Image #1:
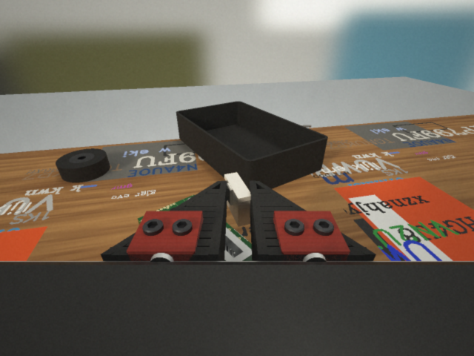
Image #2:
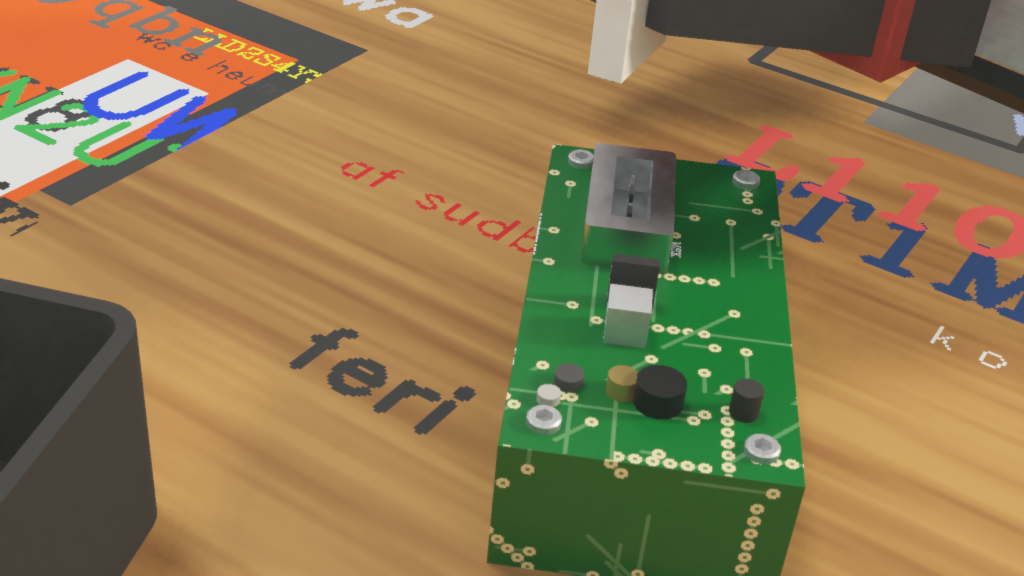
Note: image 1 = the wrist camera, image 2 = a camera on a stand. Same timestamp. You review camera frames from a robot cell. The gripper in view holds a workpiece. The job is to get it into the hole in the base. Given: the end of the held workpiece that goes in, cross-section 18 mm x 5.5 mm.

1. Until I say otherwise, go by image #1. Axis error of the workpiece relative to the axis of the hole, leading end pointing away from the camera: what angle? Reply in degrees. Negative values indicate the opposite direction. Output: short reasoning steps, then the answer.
If it were straight, the workpiece would be seen about 51° from end-on
It's seen about 51° from end-on
Its top leans 51 - 51 = 0°
So: 0
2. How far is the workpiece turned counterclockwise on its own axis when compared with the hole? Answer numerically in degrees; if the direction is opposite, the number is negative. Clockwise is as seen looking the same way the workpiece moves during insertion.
-21
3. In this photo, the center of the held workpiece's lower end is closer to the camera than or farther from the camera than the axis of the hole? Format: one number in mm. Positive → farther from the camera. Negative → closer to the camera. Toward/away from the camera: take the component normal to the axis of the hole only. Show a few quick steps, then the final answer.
Image #1: leading end at (237, 213), hole at (226, 243)
Image #2: leading end at (627, 58), hole at (632, 186)
Let g be the gap along the axis, d the offset away from image #1's camera, and s the offset to the right in image #1
s ≈ 5.4 mm
In image #1 it looks 13.3 mm out along the axis: 0.7 g + 0.72 d - 0.02 s = 13.3
In image #2 it looks 19.5 mm out along the axis: 0.86 g - 0.41 d + 0.3 s = 19.5
Solving: g = 20.3 mm, d = -1.1 mm
So: -1.1
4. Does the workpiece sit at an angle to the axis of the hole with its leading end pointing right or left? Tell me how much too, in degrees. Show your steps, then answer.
Leading end at (237, 213)
10 mm back along its center line: (237, 195)
If it were straight, that would be at (237, 195)
The difference has a component of 0.0 px right
At about 2.29 px/mm, that's 0.0 / 2.29 = 0.0 mm
Its top leans asin(0.0 / 10) = 0° that way
So: 0 deg
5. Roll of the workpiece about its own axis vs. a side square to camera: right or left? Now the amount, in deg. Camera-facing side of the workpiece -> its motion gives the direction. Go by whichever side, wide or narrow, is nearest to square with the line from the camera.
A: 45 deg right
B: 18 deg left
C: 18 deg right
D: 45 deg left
C
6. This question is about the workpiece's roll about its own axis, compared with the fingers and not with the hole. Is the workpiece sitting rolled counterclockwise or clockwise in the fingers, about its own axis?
Counterclockwise
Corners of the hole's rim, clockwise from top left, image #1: (211, 236), (220, 231), (243, 251), (233, 257)
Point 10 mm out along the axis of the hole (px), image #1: (226, 228)
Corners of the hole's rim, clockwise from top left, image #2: (616, 156), (653, 160), (649, 219), (610, 214)
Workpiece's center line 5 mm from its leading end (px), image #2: (631, 29)
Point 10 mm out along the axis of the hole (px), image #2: (640, 132)
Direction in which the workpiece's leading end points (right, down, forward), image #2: [-0.08, 0.81, 0.58]
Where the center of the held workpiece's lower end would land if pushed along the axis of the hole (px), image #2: (611, 171)
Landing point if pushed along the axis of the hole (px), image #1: (237, 244)
